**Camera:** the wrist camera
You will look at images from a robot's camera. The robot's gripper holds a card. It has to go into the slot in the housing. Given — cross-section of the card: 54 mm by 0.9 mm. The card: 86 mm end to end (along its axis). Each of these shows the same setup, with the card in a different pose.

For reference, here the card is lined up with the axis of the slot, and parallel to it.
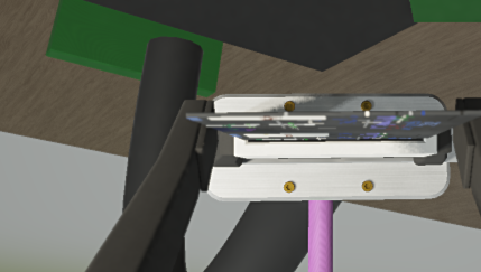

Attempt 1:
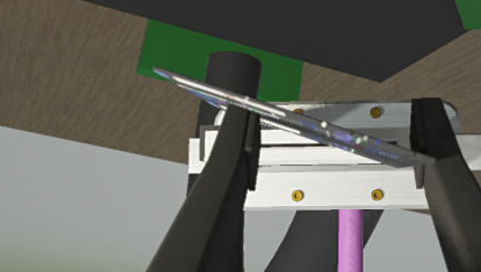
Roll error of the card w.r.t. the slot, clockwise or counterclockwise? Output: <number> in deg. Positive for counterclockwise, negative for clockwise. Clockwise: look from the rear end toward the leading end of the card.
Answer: -19
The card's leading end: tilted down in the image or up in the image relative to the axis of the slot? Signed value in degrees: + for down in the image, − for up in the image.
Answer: -1
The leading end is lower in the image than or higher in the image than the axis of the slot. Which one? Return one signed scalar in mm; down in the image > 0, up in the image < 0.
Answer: -1.6
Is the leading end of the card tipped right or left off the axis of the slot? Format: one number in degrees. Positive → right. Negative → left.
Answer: -7
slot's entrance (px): (306, 144)
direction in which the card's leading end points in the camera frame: [-0.03, 0.18, 0.98]

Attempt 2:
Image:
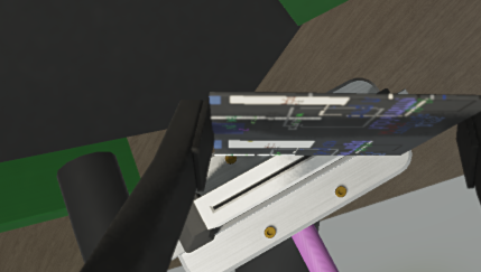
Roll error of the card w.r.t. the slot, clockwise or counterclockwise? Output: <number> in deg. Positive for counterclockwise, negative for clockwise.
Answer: -29
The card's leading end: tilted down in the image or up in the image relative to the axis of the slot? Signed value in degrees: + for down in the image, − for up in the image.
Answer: 3
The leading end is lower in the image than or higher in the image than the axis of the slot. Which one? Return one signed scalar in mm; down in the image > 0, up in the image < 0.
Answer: -2.1
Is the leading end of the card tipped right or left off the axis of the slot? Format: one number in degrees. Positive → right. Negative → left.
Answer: -5
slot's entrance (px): (295, 162)
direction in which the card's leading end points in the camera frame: [-0.17, 0.27, 0.95]

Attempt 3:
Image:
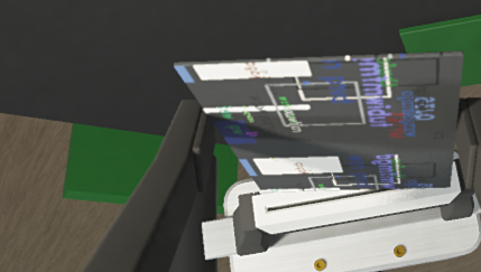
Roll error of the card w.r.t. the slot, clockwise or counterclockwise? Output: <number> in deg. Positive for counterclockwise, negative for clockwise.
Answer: -9
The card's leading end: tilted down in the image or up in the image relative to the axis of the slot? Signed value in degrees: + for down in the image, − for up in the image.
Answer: 9
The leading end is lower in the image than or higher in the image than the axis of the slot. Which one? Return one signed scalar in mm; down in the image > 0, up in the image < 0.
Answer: -0.1
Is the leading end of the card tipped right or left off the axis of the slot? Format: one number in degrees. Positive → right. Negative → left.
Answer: 3
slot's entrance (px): (356, 193)
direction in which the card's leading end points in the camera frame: [0.08, 0.46, 0.89]

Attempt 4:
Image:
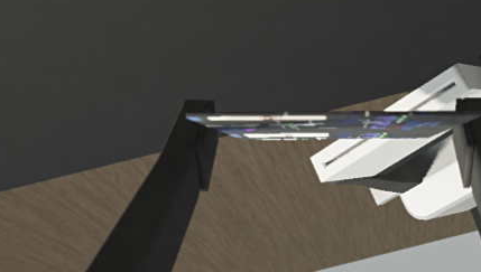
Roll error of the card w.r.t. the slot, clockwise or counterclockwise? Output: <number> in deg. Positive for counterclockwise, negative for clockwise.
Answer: -27
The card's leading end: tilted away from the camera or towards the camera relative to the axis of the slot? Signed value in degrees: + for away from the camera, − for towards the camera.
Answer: 33
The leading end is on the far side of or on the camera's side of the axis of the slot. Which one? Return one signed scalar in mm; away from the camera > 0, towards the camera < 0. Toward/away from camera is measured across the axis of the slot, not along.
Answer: 2.6
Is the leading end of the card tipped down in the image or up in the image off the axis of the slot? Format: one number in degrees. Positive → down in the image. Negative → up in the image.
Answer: 3
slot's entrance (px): (386, 125)
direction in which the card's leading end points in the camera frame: [-0.03, 0.18, 0.98]
